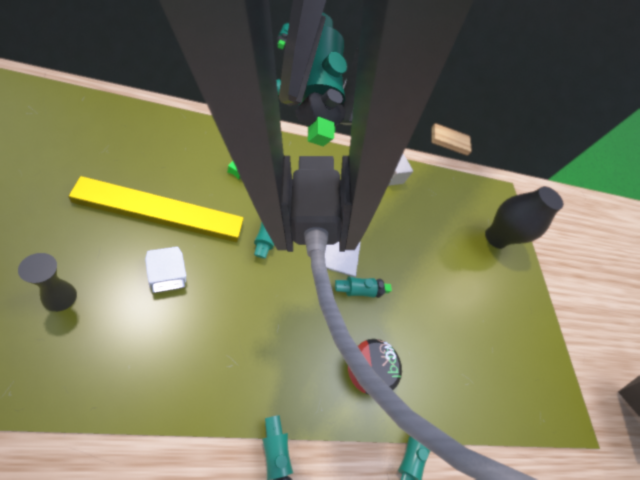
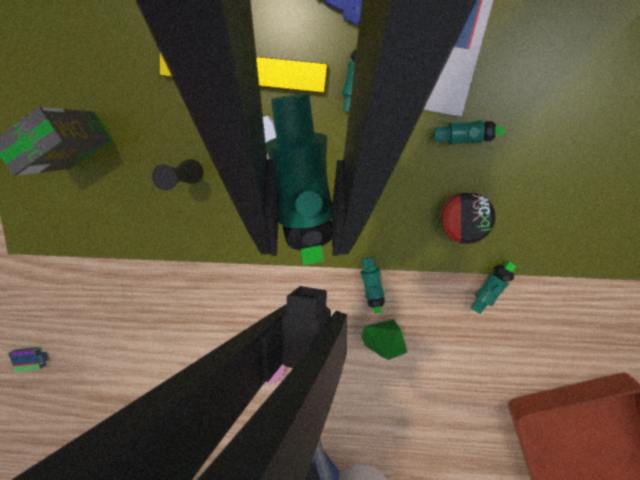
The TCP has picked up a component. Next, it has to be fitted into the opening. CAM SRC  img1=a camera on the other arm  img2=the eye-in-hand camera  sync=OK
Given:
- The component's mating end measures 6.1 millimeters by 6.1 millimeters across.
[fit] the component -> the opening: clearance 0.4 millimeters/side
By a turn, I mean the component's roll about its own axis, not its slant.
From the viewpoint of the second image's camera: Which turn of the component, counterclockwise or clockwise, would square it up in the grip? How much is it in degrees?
clockwise, 10°

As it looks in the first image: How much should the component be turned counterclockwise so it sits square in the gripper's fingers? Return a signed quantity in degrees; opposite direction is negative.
+10
